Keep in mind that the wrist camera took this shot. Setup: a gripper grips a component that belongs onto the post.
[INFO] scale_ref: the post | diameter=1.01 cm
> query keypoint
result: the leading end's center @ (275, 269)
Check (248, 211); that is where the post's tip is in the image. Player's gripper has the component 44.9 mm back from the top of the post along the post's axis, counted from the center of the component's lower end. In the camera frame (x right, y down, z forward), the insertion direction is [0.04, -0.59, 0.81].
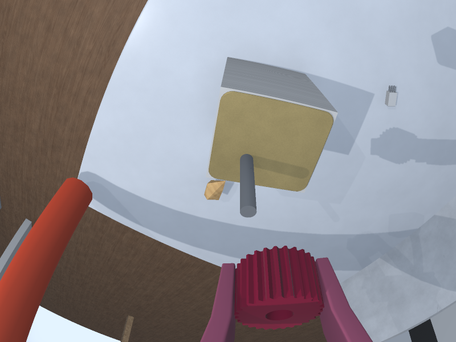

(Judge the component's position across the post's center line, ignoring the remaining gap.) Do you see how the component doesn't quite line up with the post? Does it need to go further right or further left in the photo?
It needs to go further left.

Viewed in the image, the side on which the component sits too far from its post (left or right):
Right

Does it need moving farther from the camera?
Yes.

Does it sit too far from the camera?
No.

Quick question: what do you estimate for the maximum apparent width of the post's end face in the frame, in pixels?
17

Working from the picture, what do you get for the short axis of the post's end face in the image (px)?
12

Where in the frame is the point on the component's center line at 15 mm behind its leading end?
(278, 298)

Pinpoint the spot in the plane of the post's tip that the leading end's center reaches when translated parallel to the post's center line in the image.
(268, 204)

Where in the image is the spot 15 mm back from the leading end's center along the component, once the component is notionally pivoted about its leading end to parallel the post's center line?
(278, 298)

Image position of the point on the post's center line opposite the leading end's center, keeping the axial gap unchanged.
(249, 277)
